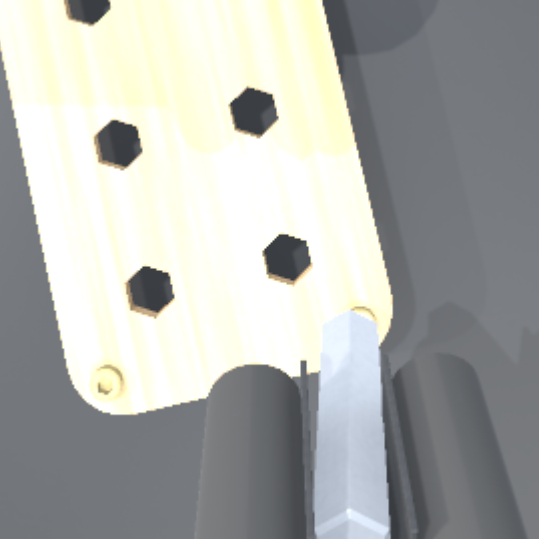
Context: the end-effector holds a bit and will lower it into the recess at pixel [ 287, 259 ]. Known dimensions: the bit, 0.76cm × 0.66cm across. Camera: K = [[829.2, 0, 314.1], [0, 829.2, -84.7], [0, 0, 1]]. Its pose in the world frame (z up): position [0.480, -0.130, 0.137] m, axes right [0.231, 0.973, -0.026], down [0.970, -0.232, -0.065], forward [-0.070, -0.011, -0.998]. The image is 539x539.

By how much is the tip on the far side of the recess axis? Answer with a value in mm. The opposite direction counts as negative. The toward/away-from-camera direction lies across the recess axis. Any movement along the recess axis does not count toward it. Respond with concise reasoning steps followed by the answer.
Tip at [350, 336], recess at [287, 259]
Gap along the axis ≈ 24.5 mm
Pushed straight in, it lands at [347, 264]
Its miss has a component of 0.4 px further from the camera
Scale that way ≈ 6.81 px/mm
Offset = 0.4 / 6.81 = 0.1 mm
Answer: 0.1

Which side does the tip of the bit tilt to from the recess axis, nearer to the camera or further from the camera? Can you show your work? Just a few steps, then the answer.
If it were straight, the bit would be seen about 23° from end-on
It's seen about 33° from end-on
Its tail end leans 33 - 23 = 10° further from the camera, so its tip points nearer to the camera
Answer: nearer

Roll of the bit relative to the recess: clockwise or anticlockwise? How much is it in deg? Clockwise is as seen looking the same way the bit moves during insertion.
clockwise, 11°

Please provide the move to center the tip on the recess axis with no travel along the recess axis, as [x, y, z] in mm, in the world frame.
[-2.8, -8.7, 0.0]

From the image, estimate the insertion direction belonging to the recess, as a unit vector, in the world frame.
[0.00, 0.00, -1.00]

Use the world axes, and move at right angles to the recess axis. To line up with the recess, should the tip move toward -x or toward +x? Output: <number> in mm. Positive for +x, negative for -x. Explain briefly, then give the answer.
Move to the right ≈ -9.1 mm, along [0.30, 0.96, 0.00]
Move further from the camera ≈ -0.1 mm, along [0.96, -0.30, 0.00]
x: -9.1 × 0.3 + -0.1 × 0.96 = -2.8 mm
Answer: -2.8

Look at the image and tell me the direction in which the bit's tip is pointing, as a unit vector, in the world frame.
[-0.16, 0.05, -0.99]
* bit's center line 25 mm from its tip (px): [351, 503]
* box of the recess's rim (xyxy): [262, 233, 312, 285]
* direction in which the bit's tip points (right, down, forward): [0.04, -0.10, 0.99]
